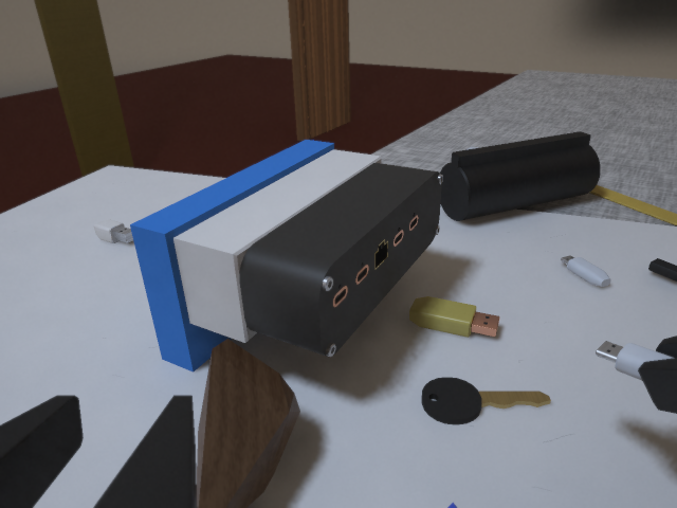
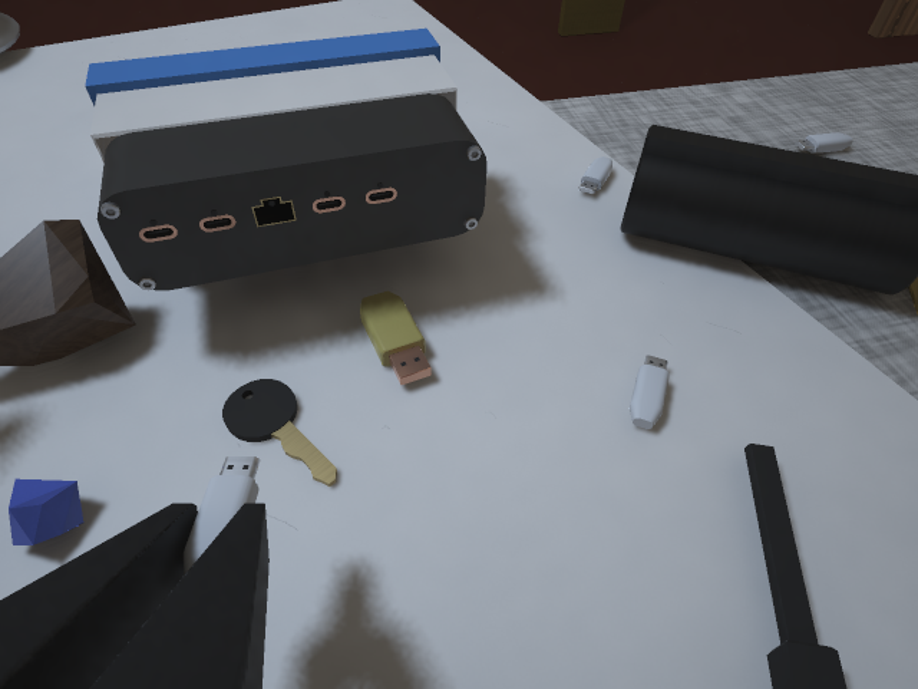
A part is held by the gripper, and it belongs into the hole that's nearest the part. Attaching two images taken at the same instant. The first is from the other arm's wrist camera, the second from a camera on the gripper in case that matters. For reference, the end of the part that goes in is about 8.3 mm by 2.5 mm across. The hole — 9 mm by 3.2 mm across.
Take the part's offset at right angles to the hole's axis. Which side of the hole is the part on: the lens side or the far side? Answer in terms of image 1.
the far side

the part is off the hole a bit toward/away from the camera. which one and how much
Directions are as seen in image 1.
away, 2.4 mm

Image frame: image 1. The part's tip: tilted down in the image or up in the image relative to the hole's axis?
up

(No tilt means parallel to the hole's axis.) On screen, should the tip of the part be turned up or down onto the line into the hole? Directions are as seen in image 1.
down

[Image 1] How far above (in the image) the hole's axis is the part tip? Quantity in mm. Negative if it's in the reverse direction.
-4.2

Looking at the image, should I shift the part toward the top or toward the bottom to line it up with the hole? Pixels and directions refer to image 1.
Shift it toward the top of the image.

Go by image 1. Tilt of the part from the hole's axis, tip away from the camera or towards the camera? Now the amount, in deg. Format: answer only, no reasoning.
away, 18.2°

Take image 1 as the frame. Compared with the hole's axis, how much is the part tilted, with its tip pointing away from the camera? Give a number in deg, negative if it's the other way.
18.2
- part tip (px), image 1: [600, 347]
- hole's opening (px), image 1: [362, 274]
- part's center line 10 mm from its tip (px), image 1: [632, 359]
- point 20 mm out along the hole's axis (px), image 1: [407, 285]
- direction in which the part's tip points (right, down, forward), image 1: [-0.67, -0.25, 0.70]
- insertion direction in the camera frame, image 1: [-0.87, -0.21, 0.44]
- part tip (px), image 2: [243, 458]
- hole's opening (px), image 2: [217, 223]
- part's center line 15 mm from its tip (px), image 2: [225, 514]
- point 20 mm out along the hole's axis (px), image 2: [221, 261]
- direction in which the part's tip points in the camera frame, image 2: [0.00, -0.68, 0.73]
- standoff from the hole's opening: 90.4 mm
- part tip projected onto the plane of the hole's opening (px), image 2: [220, 235]
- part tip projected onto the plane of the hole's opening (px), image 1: [361, 284]
